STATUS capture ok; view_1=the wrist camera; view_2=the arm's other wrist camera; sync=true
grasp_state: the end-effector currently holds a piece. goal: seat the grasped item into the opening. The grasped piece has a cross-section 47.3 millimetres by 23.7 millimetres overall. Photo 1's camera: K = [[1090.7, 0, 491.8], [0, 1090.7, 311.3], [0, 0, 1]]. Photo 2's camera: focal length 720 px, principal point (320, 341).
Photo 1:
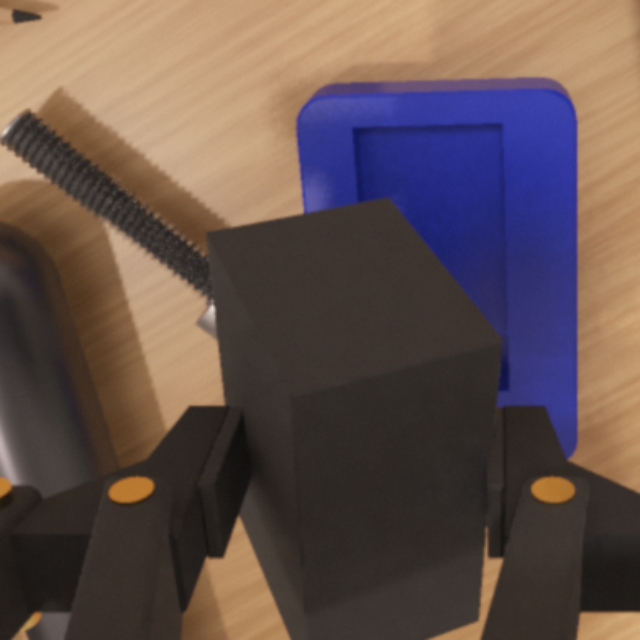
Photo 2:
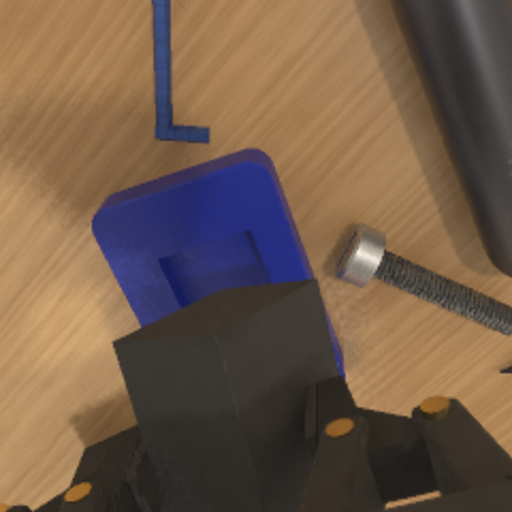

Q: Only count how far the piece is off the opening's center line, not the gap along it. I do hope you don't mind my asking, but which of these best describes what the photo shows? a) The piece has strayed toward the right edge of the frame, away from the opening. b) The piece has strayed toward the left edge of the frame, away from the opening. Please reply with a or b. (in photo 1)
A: b

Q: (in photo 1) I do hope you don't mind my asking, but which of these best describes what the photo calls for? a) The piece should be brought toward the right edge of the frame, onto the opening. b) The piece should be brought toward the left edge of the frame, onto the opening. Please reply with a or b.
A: a

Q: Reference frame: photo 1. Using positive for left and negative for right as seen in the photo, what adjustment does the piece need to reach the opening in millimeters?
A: -14.7 mm

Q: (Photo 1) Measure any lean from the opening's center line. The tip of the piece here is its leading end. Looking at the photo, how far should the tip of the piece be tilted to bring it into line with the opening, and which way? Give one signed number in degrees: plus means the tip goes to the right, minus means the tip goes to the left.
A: 30°

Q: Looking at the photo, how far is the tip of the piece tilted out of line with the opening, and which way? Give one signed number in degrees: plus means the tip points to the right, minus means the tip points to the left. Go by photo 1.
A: -30°

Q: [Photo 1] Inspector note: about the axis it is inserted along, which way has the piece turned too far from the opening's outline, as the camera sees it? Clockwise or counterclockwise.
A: clockwise

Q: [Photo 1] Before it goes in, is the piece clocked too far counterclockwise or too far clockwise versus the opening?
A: clockwise

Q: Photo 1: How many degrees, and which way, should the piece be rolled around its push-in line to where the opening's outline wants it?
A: 2° counterclockwise.

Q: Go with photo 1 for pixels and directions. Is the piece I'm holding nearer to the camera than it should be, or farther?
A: It's farther than it should be.

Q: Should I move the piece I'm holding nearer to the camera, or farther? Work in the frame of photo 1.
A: I should move it nearer.

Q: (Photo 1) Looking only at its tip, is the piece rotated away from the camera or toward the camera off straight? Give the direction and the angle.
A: Toward the camera, 7°

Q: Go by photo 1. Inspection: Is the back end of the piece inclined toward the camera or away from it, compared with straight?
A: The back end is inclined 7° away from the camera.

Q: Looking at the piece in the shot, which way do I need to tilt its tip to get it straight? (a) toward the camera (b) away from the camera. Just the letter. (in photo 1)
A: b
